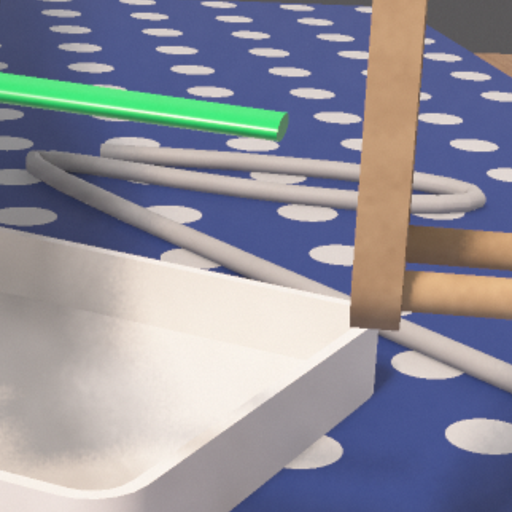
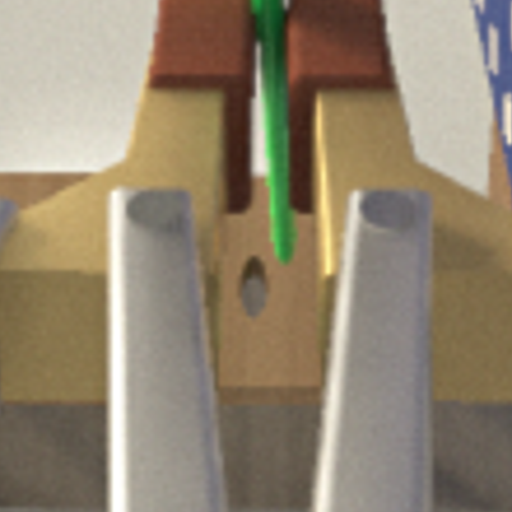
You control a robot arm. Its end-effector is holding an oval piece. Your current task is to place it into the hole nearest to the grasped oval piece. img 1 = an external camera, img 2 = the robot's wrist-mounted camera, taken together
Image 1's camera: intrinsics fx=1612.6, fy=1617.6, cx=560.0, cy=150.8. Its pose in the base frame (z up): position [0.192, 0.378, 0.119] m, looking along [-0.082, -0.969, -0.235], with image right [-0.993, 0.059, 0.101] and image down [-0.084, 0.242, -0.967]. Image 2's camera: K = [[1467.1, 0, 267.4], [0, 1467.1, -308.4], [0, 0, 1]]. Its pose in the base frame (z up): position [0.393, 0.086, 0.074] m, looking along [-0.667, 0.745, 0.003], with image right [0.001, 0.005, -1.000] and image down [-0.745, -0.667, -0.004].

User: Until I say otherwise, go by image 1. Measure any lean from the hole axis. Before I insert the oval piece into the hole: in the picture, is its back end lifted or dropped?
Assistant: Lifted
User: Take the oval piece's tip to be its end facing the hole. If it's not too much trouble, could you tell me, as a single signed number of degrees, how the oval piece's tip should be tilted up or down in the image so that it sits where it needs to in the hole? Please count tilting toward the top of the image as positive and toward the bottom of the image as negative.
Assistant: +3°
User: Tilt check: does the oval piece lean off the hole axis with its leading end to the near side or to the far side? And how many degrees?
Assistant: Near side, 4 degrees
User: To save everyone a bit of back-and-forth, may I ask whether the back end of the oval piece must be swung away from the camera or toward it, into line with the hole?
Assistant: Toward
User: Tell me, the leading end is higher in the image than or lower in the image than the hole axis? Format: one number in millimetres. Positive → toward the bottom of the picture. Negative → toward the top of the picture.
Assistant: 4.5
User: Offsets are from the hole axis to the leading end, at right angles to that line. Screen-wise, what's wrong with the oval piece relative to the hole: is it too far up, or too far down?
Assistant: It's too far down on the screen.
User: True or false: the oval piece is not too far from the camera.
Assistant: True
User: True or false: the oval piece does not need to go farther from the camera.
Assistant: False
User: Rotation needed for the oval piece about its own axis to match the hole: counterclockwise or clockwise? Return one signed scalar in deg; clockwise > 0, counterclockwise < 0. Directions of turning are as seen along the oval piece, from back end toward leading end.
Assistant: 0
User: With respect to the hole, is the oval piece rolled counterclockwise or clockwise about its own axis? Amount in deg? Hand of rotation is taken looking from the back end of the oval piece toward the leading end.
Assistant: 0 degrees
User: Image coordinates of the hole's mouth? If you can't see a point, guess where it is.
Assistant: (371, 98)
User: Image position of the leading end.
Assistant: (282, 127)
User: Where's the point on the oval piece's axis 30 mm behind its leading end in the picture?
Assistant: (41, 93)
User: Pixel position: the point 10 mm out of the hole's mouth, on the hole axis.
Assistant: (290, 91)
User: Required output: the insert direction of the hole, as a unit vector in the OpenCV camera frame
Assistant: [0.99, 0.08, 0.08]
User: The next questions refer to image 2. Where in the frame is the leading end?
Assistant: (284, 233)
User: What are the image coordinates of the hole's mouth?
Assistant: (253, 286)
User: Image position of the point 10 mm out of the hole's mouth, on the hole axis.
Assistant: (253, 250)
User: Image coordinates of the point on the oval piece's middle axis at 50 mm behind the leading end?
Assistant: (271, 36)
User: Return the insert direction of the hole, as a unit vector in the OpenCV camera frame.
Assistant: [0.00, 0.74, 0.67]
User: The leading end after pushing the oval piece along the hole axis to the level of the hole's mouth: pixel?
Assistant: (284, 272)
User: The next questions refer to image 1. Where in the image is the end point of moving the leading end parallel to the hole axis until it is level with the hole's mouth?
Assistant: (367, 134)
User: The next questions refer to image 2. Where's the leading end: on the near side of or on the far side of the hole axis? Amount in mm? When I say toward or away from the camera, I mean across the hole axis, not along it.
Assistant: Far side, 2.1 mm
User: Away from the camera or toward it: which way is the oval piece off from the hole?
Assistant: away
